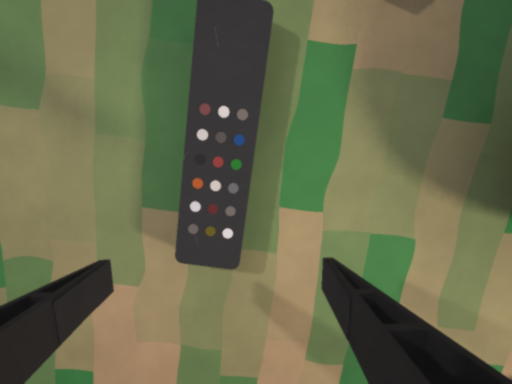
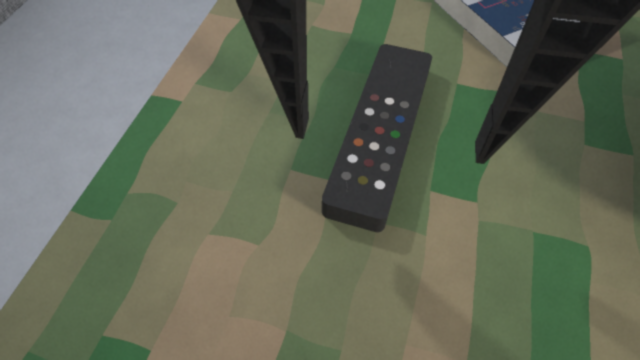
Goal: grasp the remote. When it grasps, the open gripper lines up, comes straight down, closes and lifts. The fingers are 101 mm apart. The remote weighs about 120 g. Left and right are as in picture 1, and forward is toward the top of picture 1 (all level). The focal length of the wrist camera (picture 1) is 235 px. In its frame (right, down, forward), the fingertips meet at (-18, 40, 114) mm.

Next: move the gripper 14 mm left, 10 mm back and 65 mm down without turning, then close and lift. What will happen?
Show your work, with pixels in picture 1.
Open fingertips: (145, 243) and (278, 242)
Their height above the table: 4 mm
Way in: clear.
The fingers overlap it by 14 mm from their tips.
Width at the pads: 47 mm
Once gripped, the pads press on it about 5° from head-on.
Weight: about 120 g
Center of mass: (222, 144), 75 mm horizontally from the middle of where it's gripped
The pads can hold that.
Answer: It's held firmly, and lifts cleanly.

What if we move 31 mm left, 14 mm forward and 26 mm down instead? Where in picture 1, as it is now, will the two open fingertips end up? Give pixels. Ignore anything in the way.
(83, 230) and (258, 229)

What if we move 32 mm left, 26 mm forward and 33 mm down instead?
(86, 206) and (255, 205)

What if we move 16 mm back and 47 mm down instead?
(155, 261) and (301, 259)
